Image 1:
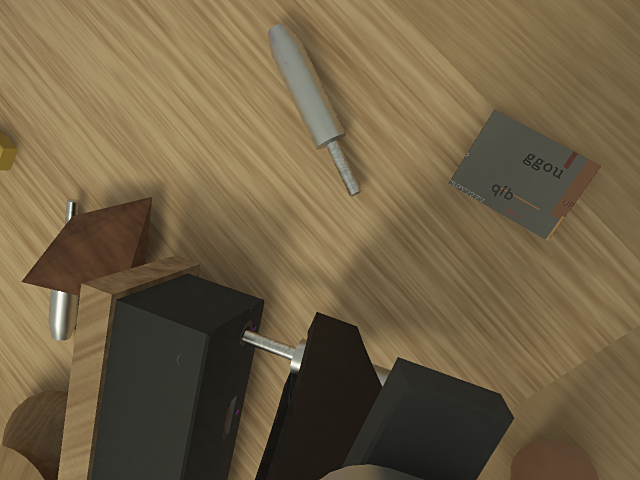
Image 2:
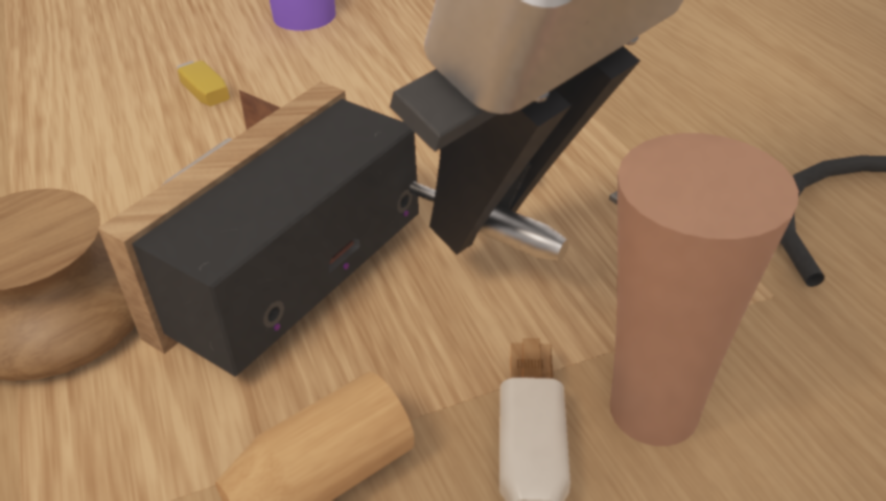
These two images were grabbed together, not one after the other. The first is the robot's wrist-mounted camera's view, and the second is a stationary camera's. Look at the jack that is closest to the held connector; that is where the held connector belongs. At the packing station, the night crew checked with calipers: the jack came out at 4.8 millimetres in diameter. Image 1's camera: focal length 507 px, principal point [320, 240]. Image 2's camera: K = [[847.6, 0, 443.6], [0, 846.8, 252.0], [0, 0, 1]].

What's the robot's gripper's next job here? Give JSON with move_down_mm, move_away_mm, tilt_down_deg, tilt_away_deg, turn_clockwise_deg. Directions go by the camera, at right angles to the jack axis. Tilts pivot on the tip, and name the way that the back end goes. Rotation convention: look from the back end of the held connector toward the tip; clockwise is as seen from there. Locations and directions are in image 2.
{"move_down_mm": 5.1, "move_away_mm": 2.6, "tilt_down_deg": 0, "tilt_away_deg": 0, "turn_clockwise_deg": 0}

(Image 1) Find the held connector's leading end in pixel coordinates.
[243, 335]

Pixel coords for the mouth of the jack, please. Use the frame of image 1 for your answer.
[246, 333]

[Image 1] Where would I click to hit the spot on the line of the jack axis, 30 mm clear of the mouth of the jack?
[334, 365]

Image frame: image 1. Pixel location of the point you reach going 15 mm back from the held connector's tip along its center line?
[288, 352]

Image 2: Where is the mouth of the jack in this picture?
[404, 201]

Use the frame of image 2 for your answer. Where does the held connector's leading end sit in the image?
[411, 186]

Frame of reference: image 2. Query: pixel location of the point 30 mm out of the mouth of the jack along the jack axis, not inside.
[481, 233]

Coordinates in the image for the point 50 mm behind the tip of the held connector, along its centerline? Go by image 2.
[545, 242]

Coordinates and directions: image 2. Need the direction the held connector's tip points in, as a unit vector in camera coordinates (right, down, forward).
[-0.82, -0.37, 0.44]

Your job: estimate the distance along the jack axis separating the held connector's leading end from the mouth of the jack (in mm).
1.7 mm

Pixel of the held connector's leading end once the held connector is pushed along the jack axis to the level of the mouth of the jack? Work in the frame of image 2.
[407, 185]

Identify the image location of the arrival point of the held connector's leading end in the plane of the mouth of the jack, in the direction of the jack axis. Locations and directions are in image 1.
[239, 333]

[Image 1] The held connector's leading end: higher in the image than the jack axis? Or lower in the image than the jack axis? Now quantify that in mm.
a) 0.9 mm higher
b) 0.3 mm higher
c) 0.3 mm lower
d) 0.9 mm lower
d

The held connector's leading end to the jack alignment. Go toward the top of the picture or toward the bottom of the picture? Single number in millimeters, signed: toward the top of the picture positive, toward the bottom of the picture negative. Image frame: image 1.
0.9
